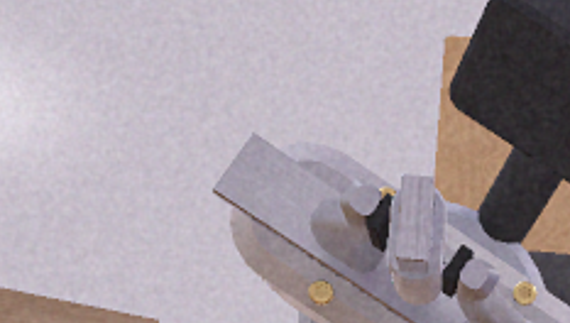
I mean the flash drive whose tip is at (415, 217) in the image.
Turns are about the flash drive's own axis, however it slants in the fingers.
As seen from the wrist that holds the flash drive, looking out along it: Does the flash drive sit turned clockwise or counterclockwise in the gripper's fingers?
clockwise
